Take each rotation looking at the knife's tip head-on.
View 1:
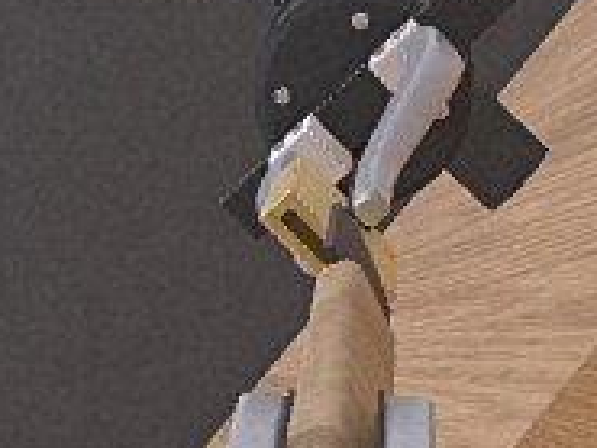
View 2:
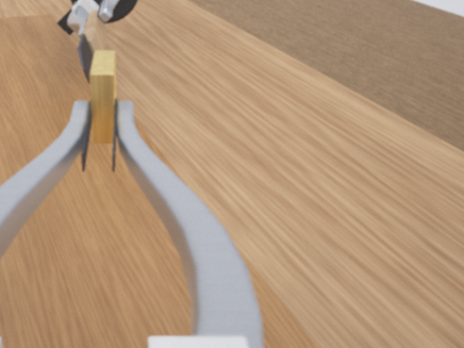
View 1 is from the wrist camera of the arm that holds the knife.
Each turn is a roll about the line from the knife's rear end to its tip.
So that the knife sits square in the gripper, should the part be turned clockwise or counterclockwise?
Counterclockwise

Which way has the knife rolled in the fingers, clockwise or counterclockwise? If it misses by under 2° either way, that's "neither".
Clockwise
